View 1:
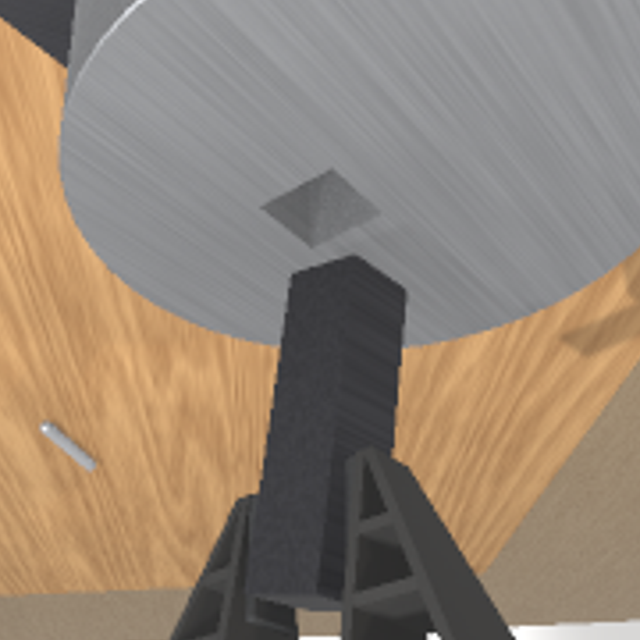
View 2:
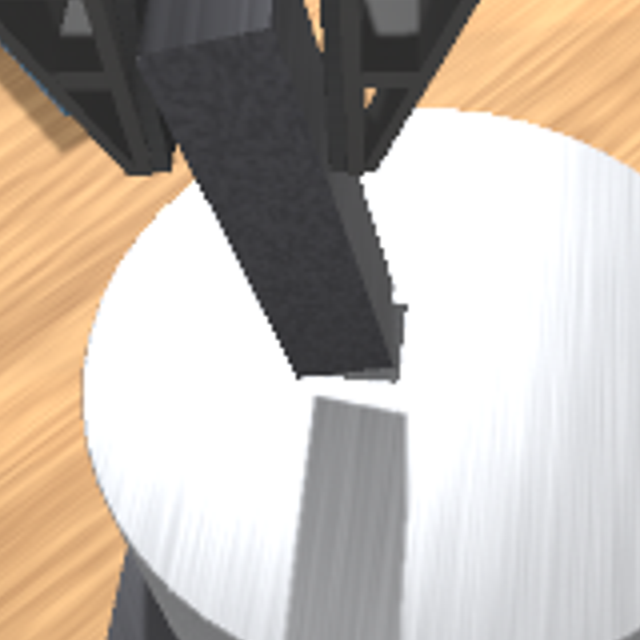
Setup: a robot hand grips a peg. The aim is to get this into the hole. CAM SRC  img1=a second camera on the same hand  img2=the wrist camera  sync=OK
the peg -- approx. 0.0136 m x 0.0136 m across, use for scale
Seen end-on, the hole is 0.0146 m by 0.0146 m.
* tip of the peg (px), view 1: [349, 279]
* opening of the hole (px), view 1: [321, 210]
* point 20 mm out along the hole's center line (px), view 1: [330, 312]
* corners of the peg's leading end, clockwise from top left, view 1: [294, 272], [355, 253], [404, 287], [344, 303]
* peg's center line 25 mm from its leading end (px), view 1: [332, 424]
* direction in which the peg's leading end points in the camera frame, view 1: [0.12, -0.90, 0.41]
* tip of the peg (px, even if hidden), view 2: [347, 334]
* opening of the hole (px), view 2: [355, 338]
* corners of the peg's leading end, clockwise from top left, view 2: [305, 303], [392, 290], [391, 366], [300, 378]
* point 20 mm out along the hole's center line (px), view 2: [351, 245]
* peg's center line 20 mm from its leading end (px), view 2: [305, 232]
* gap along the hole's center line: 10 mm
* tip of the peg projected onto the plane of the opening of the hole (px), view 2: [349, 377]
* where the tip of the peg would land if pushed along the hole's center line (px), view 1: [344, 230]

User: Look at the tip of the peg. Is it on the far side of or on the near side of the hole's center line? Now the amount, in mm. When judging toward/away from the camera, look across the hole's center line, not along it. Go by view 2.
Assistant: 7 mm to the near side

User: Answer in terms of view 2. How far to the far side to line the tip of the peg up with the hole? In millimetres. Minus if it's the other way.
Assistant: 7

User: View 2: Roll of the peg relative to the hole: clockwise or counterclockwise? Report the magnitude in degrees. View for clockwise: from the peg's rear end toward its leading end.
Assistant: 5° counterclockwise

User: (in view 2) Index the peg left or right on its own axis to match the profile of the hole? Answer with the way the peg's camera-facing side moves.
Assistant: left

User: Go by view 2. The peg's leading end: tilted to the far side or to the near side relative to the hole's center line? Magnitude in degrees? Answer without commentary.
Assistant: 2° to the near side

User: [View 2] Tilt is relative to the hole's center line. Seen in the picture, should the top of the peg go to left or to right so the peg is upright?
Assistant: right

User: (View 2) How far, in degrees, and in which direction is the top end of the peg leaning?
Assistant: 13° to the left

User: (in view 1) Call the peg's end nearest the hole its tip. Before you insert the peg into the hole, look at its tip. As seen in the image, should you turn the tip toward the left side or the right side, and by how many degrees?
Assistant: The left side, 11 degrees

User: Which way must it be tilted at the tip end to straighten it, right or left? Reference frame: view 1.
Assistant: left
